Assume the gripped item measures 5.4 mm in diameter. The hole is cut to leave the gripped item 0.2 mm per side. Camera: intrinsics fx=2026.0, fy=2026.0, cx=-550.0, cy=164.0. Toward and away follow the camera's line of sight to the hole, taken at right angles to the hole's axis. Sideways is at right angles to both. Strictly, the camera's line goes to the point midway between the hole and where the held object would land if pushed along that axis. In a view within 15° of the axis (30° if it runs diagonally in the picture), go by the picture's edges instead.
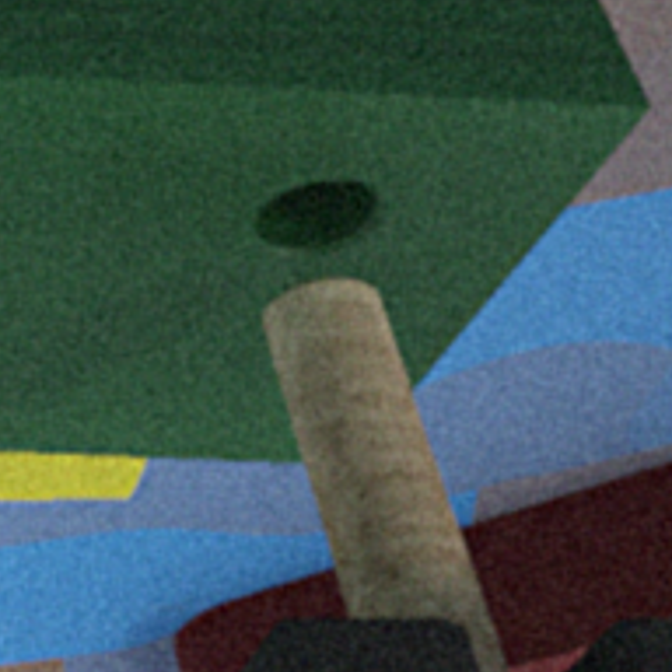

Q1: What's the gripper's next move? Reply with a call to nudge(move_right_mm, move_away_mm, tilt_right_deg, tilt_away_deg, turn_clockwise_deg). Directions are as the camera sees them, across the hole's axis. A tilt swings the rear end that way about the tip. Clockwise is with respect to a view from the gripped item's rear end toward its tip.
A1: nudge(1.1, -1.9, 0, 0, 0)

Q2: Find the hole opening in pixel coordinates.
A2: (317, 220)

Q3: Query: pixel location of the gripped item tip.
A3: (315, 297)

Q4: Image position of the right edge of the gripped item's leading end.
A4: (355, 287)

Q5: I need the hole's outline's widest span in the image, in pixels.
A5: 125 px

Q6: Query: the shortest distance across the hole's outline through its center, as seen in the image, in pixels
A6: 64 px

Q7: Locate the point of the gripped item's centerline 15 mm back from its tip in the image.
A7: (405, 576)

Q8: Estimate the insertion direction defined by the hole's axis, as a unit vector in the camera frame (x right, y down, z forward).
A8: [0.00, -0.78, 0.62]

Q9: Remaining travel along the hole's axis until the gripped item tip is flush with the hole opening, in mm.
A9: 3.0 mm

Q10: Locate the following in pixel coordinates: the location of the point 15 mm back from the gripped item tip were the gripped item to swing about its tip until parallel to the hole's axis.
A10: (405, 576)

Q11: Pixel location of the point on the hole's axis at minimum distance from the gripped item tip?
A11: (333, 270)

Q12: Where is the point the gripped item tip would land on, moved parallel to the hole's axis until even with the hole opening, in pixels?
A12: (299, 246)
